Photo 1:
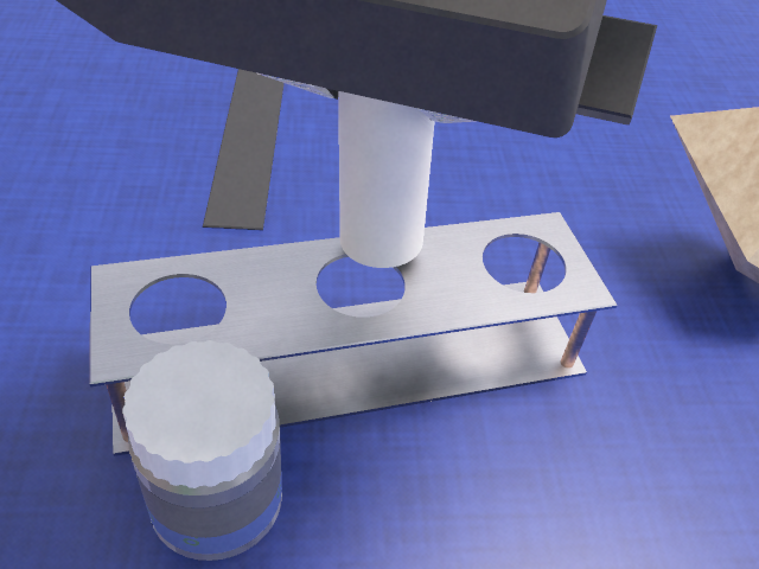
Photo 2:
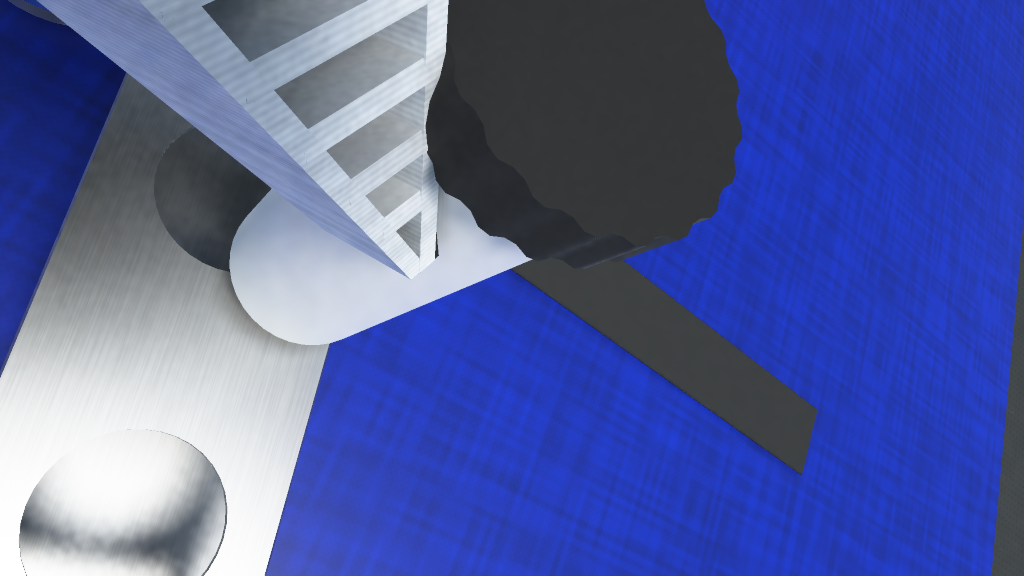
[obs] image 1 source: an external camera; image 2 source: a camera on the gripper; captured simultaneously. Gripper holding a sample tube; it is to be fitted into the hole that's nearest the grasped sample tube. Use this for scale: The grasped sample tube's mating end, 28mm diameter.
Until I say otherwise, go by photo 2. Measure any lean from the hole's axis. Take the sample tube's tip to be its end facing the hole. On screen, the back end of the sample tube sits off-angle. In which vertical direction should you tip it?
Down
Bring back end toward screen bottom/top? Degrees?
Toward screen bottom, 2°
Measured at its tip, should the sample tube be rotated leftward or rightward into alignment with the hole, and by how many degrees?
Rightward, 2°
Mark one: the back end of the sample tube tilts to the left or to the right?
right
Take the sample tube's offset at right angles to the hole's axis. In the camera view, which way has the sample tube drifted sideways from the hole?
To the right
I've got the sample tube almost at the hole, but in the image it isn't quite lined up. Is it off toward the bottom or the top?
bottom
